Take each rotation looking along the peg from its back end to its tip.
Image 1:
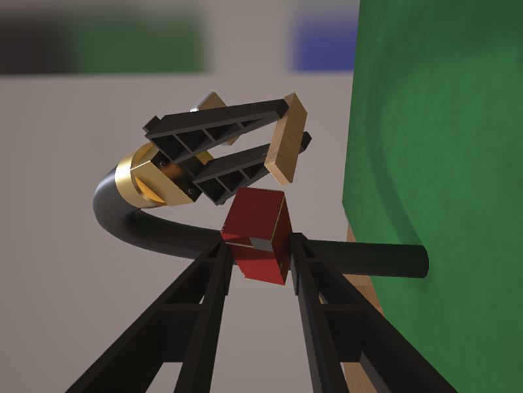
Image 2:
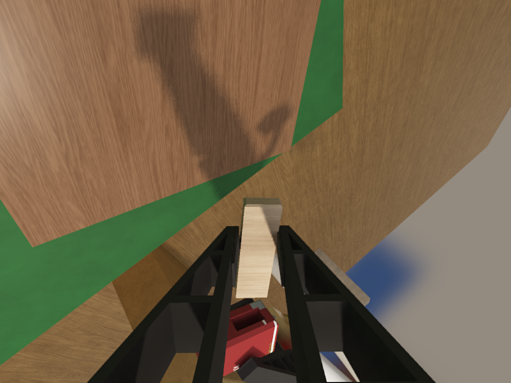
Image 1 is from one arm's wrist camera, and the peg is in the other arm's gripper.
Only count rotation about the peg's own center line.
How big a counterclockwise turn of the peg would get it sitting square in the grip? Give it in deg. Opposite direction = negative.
-6.3

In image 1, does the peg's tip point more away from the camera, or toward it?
toward
